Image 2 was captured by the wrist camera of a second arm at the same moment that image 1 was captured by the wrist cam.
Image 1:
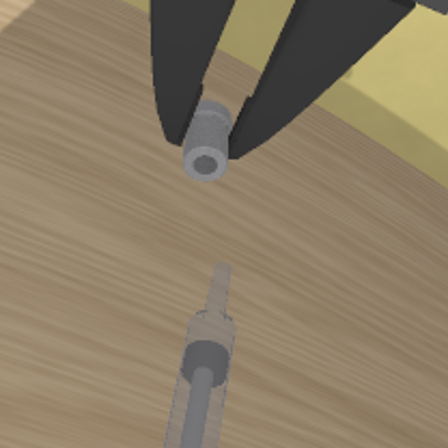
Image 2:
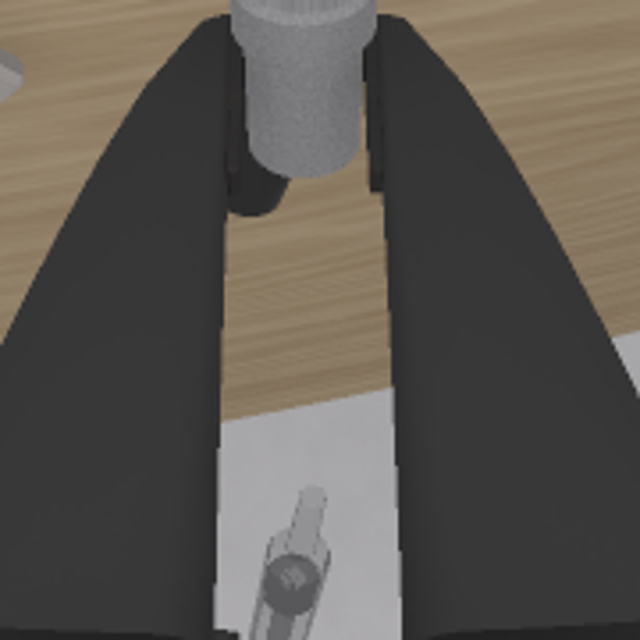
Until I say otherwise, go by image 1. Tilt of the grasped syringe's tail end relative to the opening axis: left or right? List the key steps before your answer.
Tip at [222, 267]
50 mm back along its center line: [196, 414]
If it were straight, that would be at [220, 421]
The difference has a component of 24.7 px left
At about 4.38 px/mm, that's 24.7 / 4.38 = 5.6 mm
Its tail end leans asin(5.6 / 50) = 6° that way, so its tip points right
Answer: Left
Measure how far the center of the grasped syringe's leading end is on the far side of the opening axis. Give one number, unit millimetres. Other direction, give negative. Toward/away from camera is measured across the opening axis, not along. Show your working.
Image 1: tip at [222, 267], opening at [205, 165]
Image 2: tip at [313, 496], opening at [304, 139]
Let g be the gap along the axis, d the offset away from image 1's camera, and s the offset to the right in image 1
s ≈ 6.0 mm
In image 1 it looks 27.6 mm out along the axis: 0.6 g + 0.8 d - 0.01 s = 27.6
In image 2 it looks 60.0 mm out along the axis: 0.71 g - 0.68 d + 0.21 s = 60.0
Solving: g = 67.4 mm, d = -16.0 mm
Answer: -16.0
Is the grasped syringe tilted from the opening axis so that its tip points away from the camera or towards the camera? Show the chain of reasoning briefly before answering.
Tip at [222, 267]
50 mm back along its center line: [196, 414]
If it were straight, that would be at [220, 421]
The difference has a component of 5.1 px towards the camera
At about 2.47 px/mm, that's 5.1 / 2.47 = 2.1 mm
Its tail end leans asin(2.1 / 50) = 2° that way, so its tip points away from the camera
Answer: Away
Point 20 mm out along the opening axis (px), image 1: [203, 201]
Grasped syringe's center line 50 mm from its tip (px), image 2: [283, 617]
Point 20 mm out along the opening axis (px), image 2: [305, 235]
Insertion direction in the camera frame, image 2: [-0.01, -0.72, -0.69]
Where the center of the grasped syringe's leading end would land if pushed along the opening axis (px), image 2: [312, 236]
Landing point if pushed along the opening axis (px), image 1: [224, 126]
